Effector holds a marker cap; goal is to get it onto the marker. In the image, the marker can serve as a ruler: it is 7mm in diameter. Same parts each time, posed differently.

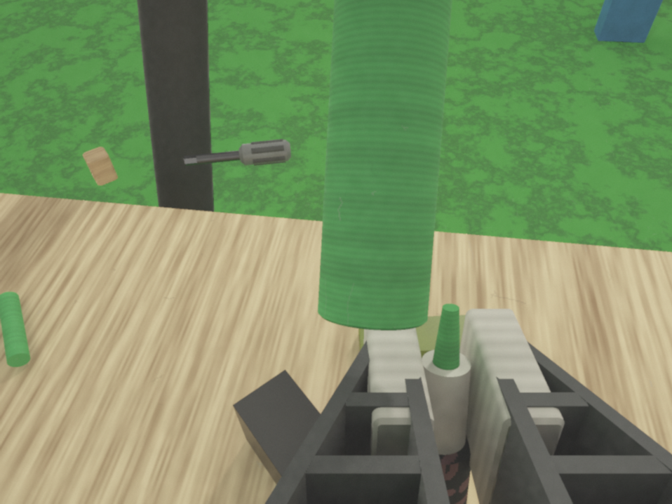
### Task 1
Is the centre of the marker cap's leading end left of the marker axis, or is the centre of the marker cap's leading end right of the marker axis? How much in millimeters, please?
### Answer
Left, 8.9 mm
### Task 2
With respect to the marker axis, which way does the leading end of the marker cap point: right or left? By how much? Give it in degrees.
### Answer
Left, 0.9°
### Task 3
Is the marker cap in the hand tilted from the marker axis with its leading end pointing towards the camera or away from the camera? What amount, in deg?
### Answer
Towards, 16.6°
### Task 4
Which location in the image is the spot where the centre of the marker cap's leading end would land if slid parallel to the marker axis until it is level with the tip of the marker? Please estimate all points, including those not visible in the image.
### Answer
(371, 343)
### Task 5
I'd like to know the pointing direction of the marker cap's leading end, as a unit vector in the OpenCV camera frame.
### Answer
[-0.06, 0.99, 0.10]

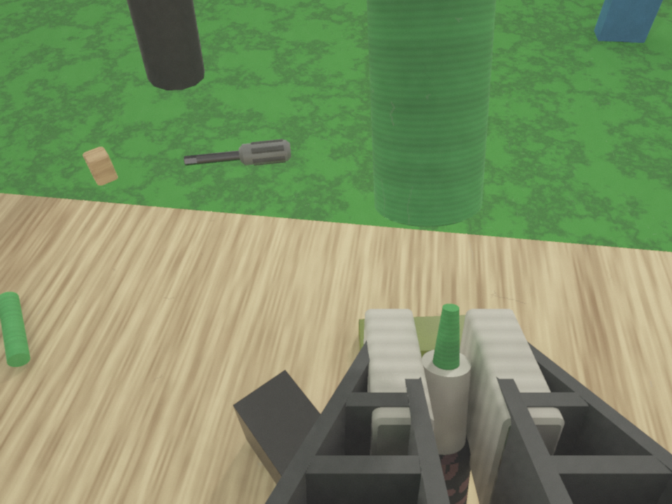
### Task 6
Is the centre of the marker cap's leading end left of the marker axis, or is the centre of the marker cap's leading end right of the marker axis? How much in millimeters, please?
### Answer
Left, 3.6 mm
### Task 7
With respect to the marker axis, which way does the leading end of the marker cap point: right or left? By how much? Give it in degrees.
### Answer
Right, 2.3°
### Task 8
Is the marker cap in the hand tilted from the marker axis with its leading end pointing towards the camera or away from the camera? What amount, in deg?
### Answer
Away, 6.8°
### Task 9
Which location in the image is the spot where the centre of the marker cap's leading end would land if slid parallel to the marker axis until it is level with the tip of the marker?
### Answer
(420, 313)
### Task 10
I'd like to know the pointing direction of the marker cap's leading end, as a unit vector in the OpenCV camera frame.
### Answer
[0.07, 0.88, 0.47]

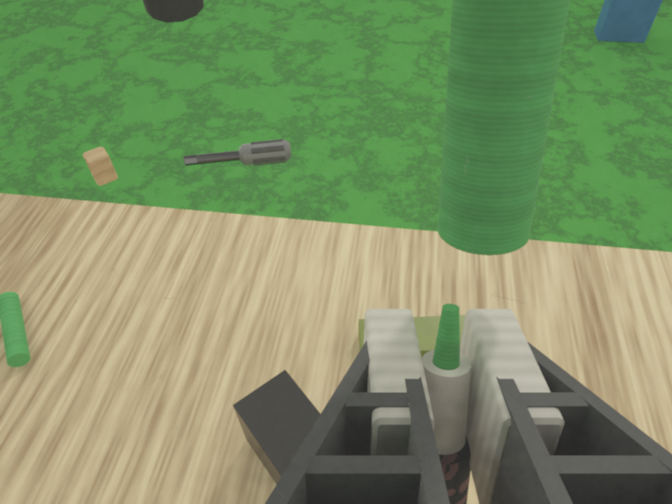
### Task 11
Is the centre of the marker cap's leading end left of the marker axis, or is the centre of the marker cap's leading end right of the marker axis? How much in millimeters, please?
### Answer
Right, 3.0 mm
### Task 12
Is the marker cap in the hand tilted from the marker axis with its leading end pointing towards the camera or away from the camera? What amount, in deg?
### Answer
Away, 9.4°
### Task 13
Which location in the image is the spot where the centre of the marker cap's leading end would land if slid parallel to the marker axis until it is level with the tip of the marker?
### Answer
(477, 281)
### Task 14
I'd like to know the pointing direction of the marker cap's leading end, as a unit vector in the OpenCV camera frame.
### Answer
[0.04, 0.85, 0.52]

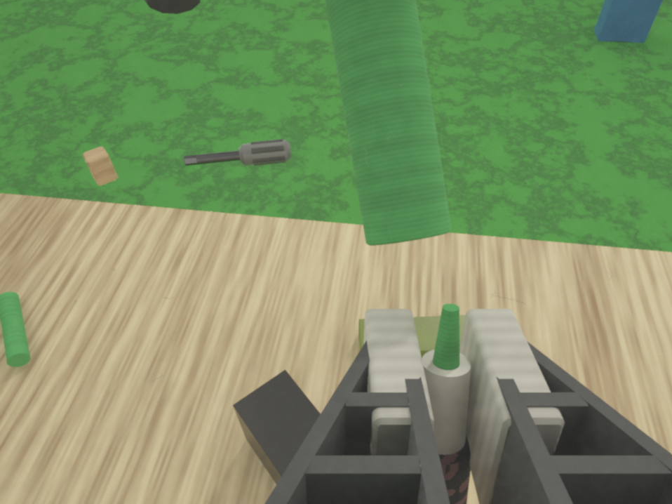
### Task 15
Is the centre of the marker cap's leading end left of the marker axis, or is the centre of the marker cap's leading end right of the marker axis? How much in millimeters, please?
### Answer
Left, 6.0 mm
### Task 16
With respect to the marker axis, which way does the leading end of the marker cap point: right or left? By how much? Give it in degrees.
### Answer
Right, 12.7°
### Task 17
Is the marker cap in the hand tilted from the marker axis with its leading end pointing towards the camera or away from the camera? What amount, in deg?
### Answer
Towards, 16.1°
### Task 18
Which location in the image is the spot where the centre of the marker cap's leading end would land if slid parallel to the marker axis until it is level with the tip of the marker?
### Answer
(406, 275)
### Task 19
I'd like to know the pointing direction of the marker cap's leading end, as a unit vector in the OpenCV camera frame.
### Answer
[0.17, 0.98, 0.07]

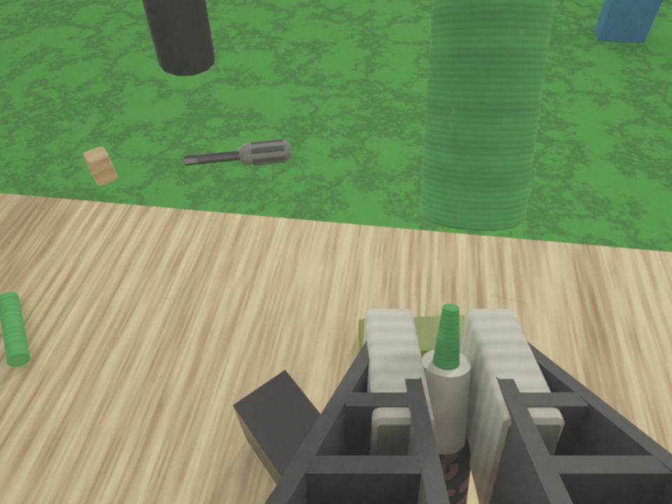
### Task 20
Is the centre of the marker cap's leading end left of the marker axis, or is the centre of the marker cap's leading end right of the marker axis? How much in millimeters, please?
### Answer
Right, 1.3 mm
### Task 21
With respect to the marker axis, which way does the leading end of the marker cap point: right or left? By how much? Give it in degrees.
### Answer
Left, 0.1°
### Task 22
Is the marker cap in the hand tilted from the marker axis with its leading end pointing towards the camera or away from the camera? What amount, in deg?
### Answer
Towards, 2.6°
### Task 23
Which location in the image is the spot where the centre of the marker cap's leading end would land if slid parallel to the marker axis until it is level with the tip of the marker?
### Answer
(462, 308)
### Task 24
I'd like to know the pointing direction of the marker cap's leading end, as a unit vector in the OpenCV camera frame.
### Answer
[-0.01, 0.94, 0.34]
